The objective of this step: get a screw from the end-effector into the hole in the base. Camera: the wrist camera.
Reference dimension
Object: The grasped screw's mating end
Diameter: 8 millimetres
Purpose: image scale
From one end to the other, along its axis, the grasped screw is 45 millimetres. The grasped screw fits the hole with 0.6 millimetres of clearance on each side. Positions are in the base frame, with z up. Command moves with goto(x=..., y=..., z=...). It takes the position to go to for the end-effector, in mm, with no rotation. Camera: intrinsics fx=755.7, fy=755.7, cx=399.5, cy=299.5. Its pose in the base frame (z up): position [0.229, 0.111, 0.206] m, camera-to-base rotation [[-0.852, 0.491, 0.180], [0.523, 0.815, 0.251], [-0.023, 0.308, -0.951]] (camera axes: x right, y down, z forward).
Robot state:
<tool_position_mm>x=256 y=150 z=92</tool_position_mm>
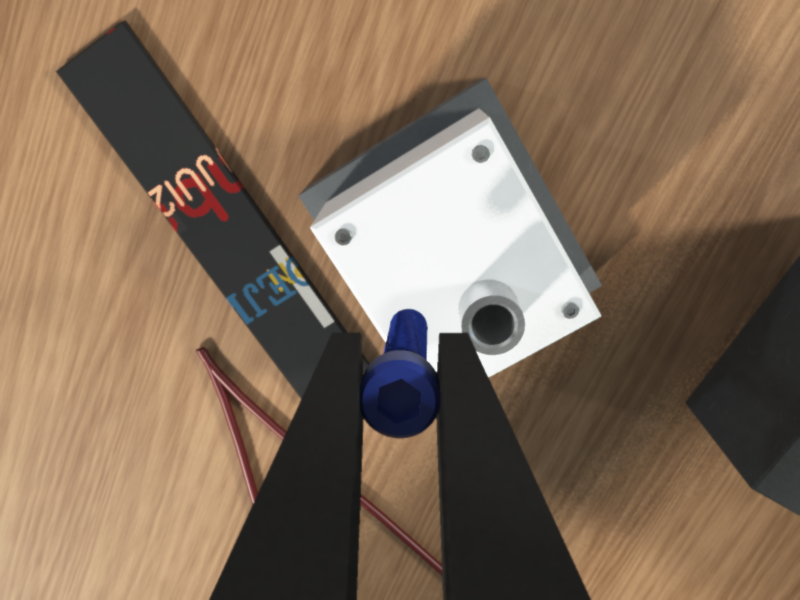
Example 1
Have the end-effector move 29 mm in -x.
goto(x=227, y=150, z=92)
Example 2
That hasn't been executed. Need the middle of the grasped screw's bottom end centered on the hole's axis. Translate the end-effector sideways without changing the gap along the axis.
goto(x=242, y=161, z=92)
